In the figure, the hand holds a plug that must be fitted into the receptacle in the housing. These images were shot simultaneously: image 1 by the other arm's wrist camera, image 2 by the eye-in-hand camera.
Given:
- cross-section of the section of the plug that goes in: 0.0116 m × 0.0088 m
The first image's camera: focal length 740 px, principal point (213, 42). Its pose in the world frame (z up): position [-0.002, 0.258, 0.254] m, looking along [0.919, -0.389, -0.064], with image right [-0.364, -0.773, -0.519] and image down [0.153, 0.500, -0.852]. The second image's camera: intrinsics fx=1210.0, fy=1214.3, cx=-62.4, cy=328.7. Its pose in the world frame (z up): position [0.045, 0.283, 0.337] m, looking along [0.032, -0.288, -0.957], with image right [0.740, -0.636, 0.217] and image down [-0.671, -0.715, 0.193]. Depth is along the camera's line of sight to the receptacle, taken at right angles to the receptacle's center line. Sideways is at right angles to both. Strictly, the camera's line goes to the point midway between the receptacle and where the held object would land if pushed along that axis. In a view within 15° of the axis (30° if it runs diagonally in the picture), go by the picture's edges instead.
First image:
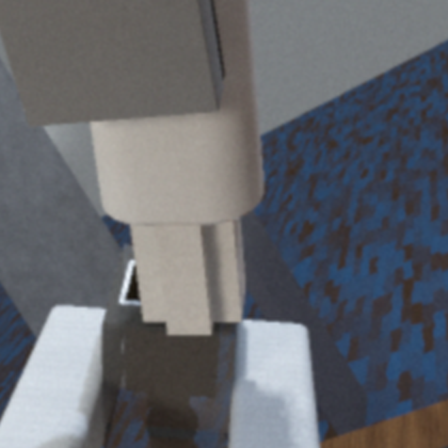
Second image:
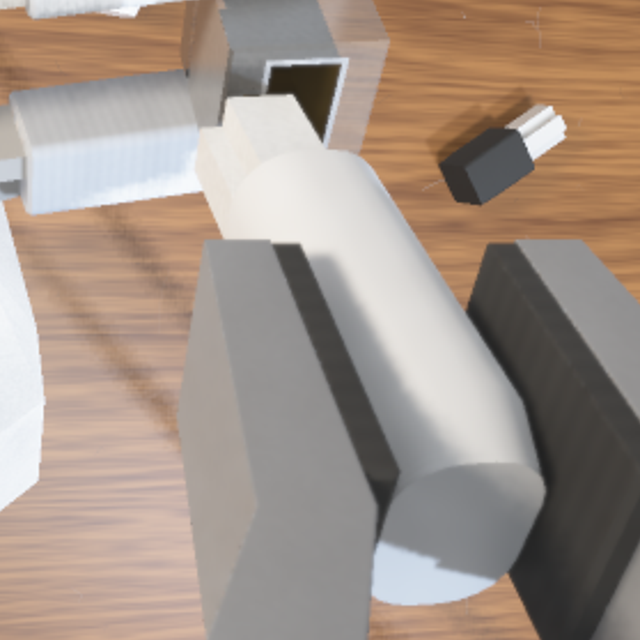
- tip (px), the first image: (196, 305)
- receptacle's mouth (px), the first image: (175, 285)
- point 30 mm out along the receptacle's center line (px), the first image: (179, 71)
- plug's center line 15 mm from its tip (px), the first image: (184, 195)
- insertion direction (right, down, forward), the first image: [-0.04, 0.92, 0.39]
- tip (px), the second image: (249, 145)
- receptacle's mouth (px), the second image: (296, 113)
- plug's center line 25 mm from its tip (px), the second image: (328, 298)
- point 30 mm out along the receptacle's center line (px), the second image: (370, 335)
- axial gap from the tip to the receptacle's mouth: 1.1 mm
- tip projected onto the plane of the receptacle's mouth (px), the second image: (247, 138)
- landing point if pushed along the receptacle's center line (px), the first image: (195, 311)
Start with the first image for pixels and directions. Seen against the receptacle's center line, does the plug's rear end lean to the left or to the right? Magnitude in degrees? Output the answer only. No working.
6.8 degrees left
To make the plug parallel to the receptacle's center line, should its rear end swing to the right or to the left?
right
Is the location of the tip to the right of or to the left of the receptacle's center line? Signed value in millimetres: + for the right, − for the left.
2.7
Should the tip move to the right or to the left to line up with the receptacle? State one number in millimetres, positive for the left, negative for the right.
2.7
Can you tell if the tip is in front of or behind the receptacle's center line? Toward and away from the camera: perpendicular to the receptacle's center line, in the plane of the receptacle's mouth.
in front
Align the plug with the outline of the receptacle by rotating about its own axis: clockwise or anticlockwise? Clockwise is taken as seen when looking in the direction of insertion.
anticlockwise
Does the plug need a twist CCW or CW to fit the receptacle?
It needs a 2.5° twist CCW.
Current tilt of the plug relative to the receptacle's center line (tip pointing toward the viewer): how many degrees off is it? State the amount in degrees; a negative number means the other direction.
4.9
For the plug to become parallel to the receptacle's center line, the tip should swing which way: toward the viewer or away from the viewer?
away
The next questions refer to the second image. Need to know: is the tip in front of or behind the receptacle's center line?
behind
